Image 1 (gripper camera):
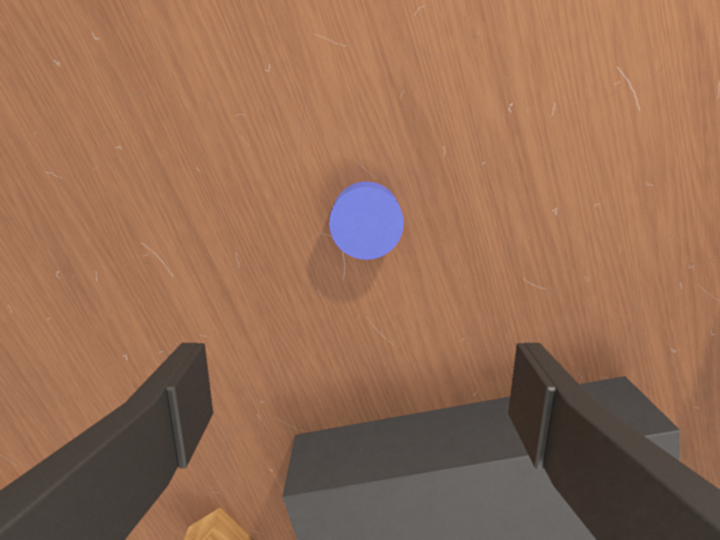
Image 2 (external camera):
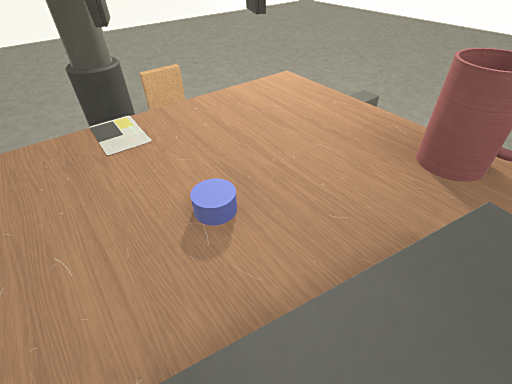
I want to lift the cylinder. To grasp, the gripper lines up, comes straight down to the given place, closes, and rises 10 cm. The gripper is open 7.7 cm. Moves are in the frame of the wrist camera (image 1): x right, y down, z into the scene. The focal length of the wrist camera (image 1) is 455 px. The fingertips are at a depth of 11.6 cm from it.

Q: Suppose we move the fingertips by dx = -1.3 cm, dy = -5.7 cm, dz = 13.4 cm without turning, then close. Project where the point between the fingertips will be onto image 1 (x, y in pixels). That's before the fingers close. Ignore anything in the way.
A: (337, 216)

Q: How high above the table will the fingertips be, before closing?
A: 1.2 cm

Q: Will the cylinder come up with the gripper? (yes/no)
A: yes

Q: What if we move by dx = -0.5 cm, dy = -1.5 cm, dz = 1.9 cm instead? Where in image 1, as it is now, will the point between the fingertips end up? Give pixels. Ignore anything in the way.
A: (342, 313)
